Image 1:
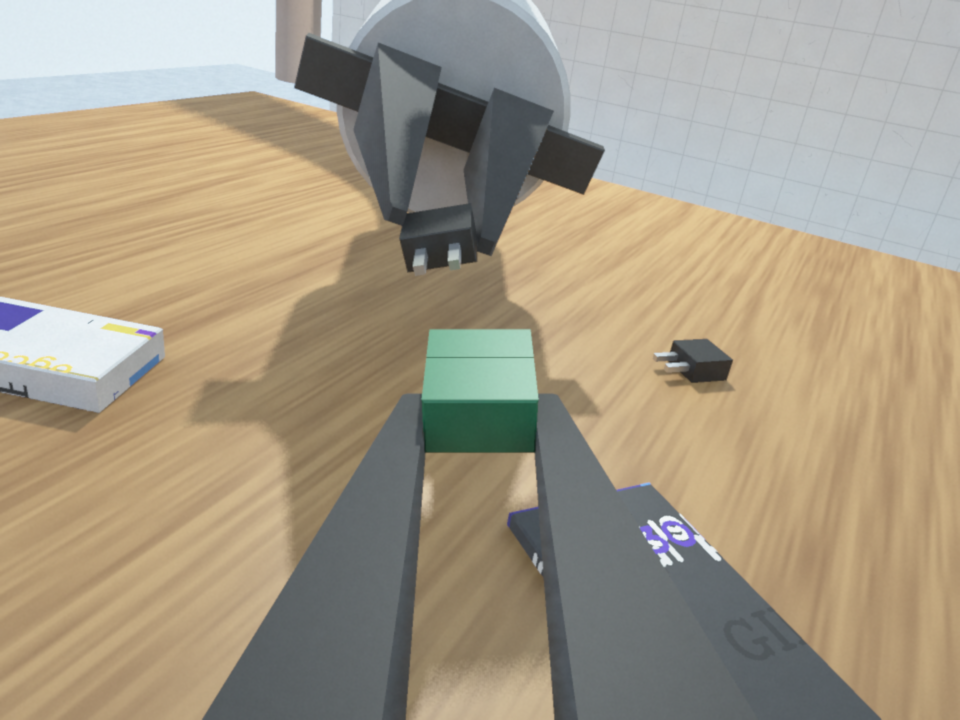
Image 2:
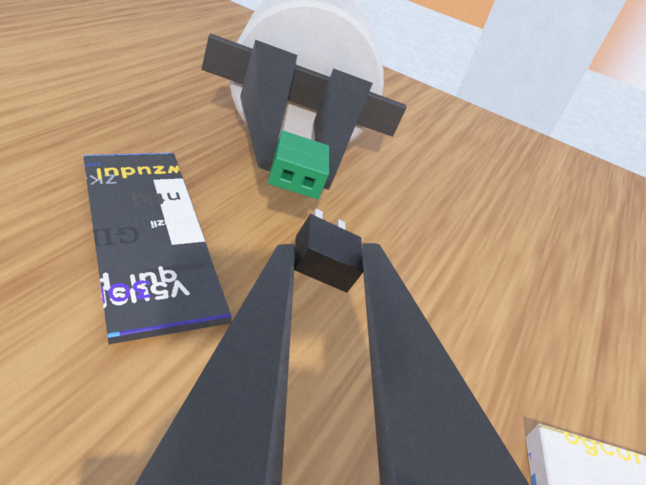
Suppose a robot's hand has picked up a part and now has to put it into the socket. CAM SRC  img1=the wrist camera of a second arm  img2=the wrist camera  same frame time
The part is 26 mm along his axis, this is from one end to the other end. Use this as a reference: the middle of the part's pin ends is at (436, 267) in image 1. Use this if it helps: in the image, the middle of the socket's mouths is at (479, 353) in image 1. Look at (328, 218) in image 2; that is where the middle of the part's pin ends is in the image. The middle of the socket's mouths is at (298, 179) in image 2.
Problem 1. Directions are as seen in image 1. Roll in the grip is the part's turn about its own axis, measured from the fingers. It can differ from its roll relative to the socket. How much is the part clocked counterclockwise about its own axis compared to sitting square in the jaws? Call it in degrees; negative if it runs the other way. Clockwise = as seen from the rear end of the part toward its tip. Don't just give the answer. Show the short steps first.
Across its tip, its midline runs from (414, 271) to (459, 264)
Square in the fingers, that would run from (414, 260) to (458, 275)
So it's rolled about 30° clockwise
Answer: -30
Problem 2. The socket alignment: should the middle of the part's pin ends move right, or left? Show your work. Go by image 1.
Tip at (436, 267), socket at (479, 353)
Gap along the axis ≈ 27.9 mm
Pushed straight in, it lands at (429, 329)
Its miss has a component of 51.5 px left
Scale that way ≈ 5.13 px/mm
Offset = 51.5 / 5.13 = 10.0 mm
Answer: Right
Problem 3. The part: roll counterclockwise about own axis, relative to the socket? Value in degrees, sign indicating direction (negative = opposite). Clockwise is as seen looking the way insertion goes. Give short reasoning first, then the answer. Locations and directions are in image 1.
Across its tip, its midline runs from (414, 271) to (459, 264)
Matched to the socket, that would run from (413, 267) to (459, 267)
So it's rolled about 9° clockwise
Answer: -9
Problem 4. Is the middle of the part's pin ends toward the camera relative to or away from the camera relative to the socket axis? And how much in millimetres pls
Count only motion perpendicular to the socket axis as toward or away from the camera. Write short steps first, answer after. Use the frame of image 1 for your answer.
Image 1: tip at (436, 267), socket at (479, 353)
Image 2: tip at (328, 218), socket at (298, 179)
Let g be the gap along the axis, d the offset away from image 1's camera, and s the offset to the right in image 1
s ≈ -10.0 mm
In image 1 it looks 19.3 mm out along the axis: 0.53 g - 0.85 d - 0.05 s = 19.3
In image 2 it looks 10.8 mm out along the axis: 0.48 g + 0.86 d - 0.14 s = 10.8
Solving: g = 28.0 mm, d = -4.7 mm
Answer: Toward, 4.7 mm
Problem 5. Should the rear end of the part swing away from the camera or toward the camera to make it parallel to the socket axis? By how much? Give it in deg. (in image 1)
0°
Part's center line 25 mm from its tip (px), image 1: (441, 225)
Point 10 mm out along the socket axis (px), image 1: (479, 328)
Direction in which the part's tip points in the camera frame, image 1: [0.01, 0.53, -0.85]
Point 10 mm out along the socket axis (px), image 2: (296, 193)
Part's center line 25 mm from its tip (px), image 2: (328, 269)
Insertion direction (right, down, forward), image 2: [0.01, -0.59, 0.81]
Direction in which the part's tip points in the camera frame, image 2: [0.01, -0.59, 0.81]
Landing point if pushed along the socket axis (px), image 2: (328, 175)
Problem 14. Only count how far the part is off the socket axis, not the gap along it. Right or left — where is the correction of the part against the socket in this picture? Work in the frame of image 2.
Left
